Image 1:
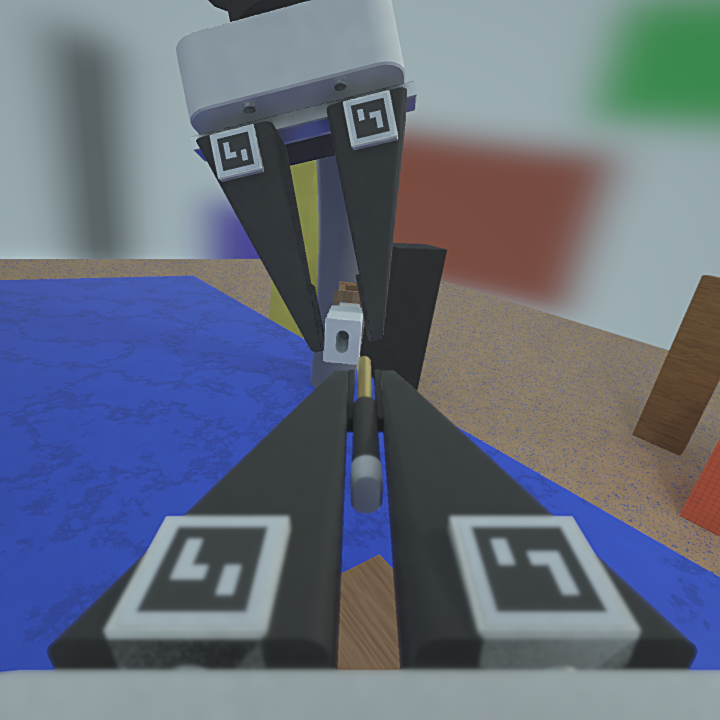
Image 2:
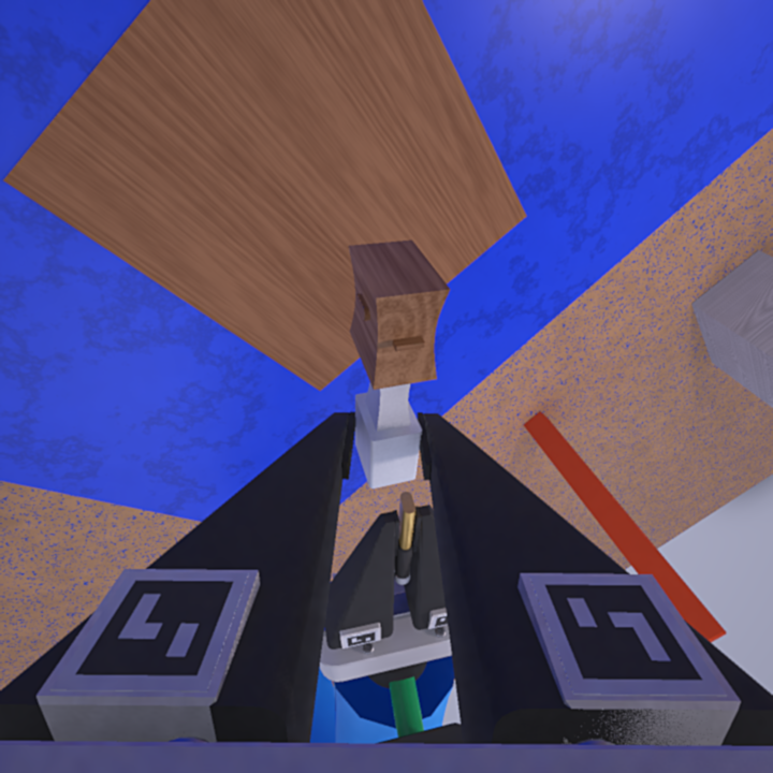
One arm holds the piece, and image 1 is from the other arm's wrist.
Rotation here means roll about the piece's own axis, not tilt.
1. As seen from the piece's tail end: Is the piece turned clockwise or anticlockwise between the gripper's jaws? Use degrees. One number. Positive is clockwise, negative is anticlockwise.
-16.8
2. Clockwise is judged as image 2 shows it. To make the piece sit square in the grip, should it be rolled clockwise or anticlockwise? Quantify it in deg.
Clockwise, 16.8°
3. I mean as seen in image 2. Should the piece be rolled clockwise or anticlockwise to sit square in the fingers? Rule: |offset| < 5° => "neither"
Clockwise
